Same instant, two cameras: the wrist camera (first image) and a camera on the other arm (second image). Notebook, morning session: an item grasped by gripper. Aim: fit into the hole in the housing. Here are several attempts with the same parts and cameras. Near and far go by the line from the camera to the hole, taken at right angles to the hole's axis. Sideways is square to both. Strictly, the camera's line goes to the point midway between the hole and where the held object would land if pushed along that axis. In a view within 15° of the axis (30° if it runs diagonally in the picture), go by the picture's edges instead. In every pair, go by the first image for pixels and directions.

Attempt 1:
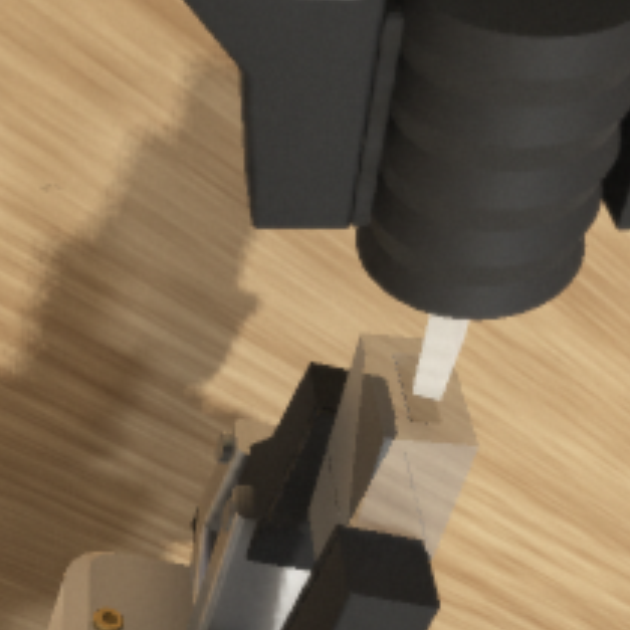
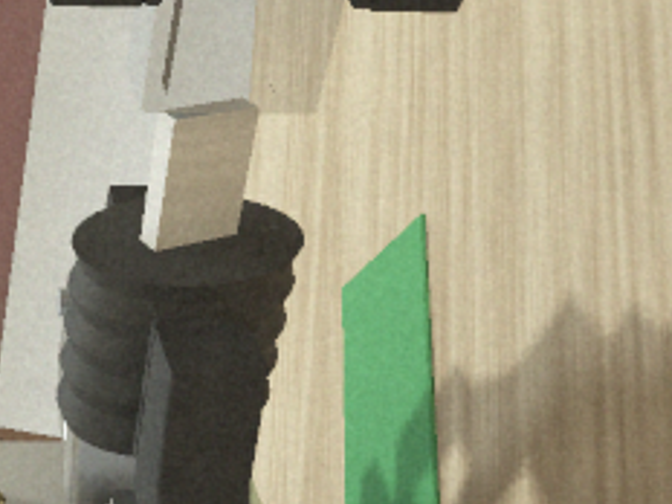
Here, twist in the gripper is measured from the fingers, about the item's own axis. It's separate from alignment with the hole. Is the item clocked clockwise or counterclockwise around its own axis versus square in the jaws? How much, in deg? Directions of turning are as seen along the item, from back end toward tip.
22.8° clockwise
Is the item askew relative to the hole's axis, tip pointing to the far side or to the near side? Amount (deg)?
2.0° to the far side
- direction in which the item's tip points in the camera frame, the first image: [-0.01, 0.68, 0.73]

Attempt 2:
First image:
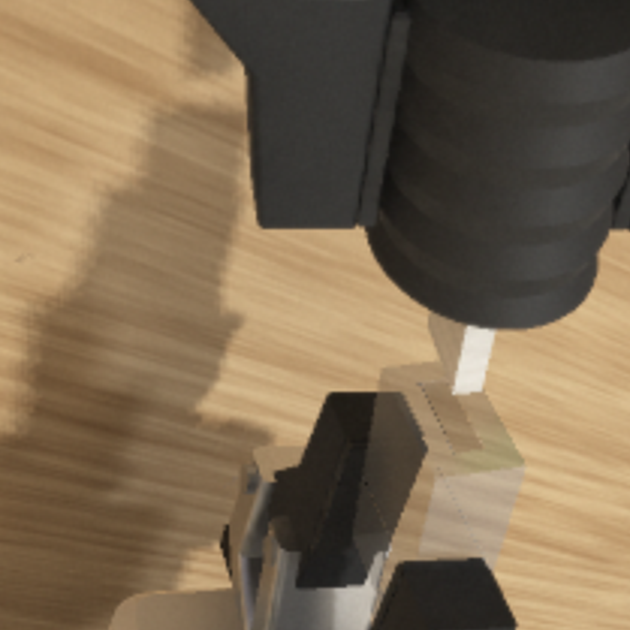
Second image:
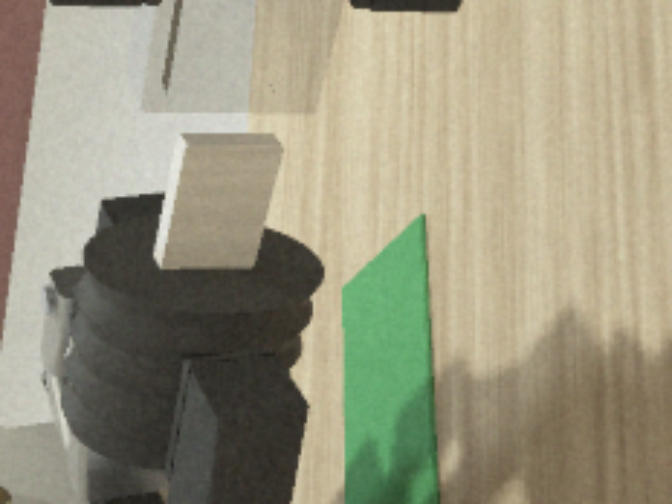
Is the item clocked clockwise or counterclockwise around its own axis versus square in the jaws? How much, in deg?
4.4° counterclockwise
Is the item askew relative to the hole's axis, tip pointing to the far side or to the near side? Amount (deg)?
2.5° to the far side
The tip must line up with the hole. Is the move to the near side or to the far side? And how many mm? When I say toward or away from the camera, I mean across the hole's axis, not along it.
2 mm to the near side
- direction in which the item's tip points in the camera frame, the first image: [0.05, 0.63, 0.78]

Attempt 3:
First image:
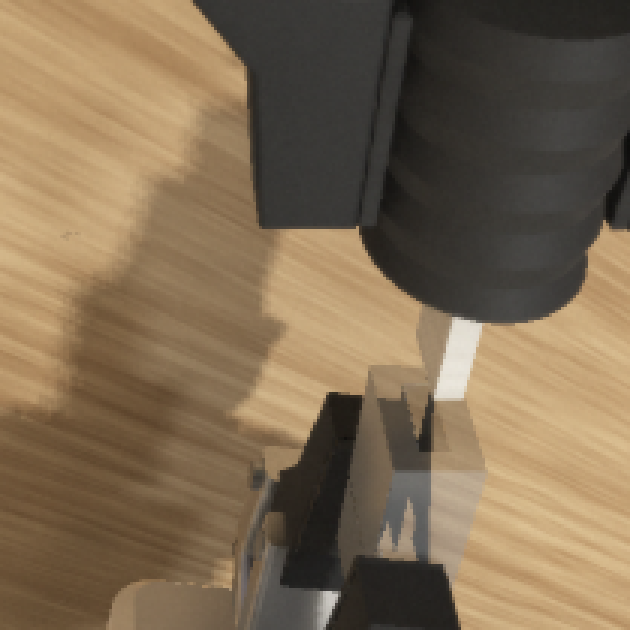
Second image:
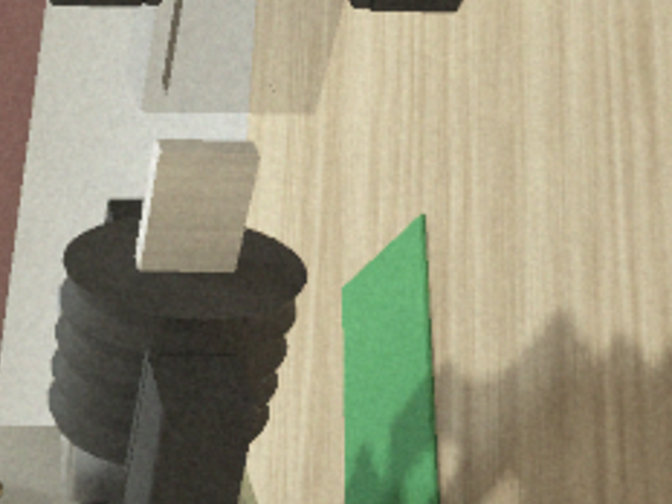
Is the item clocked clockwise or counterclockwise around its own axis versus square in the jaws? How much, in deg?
0.0°
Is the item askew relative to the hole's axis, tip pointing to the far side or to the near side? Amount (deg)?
0.0°
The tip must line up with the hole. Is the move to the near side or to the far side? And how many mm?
0 mm
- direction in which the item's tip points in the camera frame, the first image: [-0.01, 0.68, 0.73]

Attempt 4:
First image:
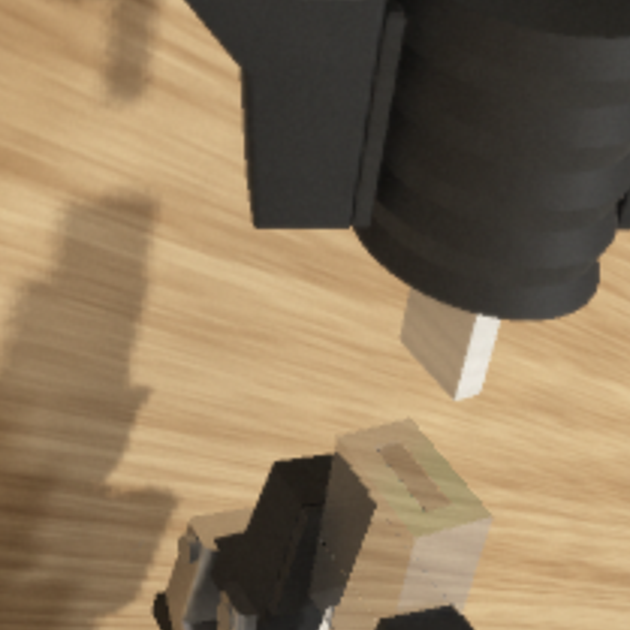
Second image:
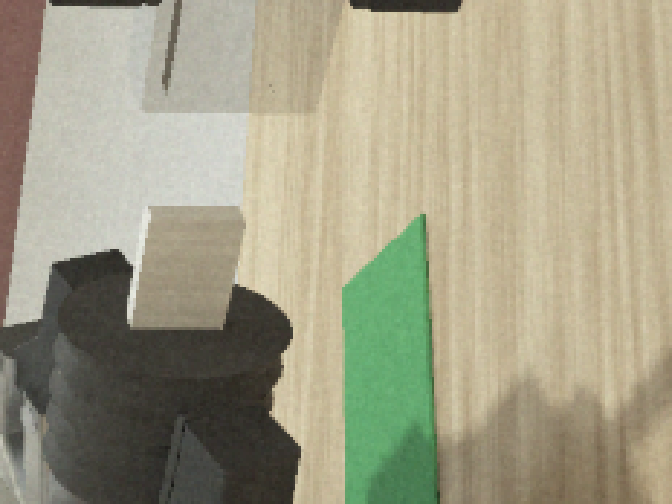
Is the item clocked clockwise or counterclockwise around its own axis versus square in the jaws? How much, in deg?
21.2° counterclockwise
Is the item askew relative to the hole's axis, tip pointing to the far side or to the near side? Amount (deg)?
0.0°
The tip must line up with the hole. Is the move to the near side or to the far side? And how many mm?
0 mm
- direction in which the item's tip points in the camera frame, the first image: [-0.01, 0.68, 0.73]
